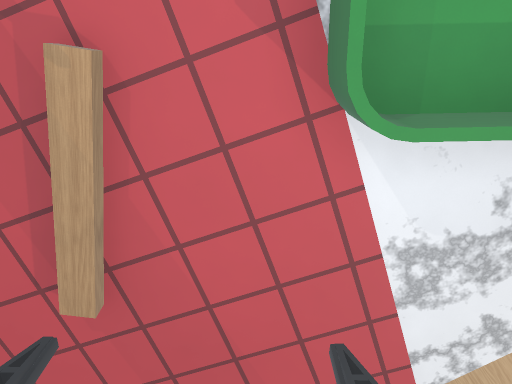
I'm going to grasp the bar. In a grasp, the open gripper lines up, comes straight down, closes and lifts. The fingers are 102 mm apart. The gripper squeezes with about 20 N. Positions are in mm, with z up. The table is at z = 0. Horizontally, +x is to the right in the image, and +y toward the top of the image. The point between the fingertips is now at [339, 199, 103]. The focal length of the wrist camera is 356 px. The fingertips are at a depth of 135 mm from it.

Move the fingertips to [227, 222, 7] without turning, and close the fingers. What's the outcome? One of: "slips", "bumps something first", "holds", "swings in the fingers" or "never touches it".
holds
